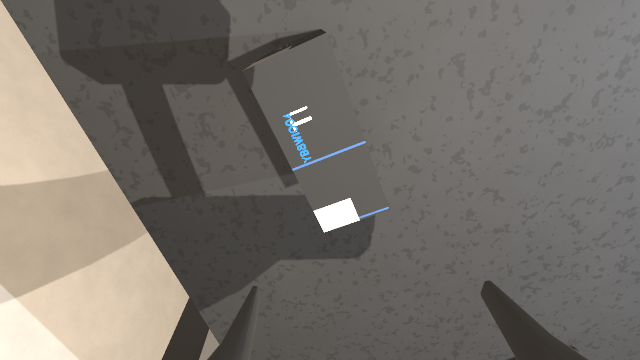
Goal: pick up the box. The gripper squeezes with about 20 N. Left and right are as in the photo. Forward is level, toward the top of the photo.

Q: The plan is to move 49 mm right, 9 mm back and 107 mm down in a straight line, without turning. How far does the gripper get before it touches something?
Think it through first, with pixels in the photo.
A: Path of the gripper's tip: [371, 289] to [411, 180]
Height above the table: 107 mm to 0 mm
After 67 mm, a finger hits the box at [324, 232].
Answer: About 67 mm
